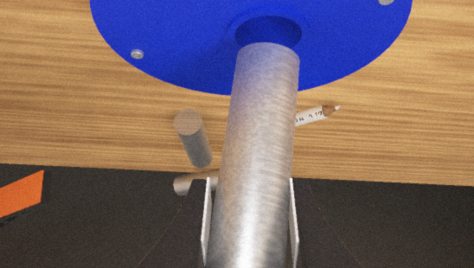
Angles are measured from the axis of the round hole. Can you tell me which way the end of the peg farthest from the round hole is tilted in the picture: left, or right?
Left
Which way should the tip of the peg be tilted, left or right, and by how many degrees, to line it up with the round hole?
Left, 7.1 degrees
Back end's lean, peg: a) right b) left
b
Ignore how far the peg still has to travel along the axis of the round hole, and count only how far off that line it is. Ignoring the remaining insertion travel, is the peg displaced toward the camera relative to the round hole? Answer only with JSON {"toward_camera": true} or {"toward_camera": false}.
{"toward_camera": false}
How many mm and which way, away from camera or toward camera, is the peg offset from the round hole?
2.4 mm away from the camera.
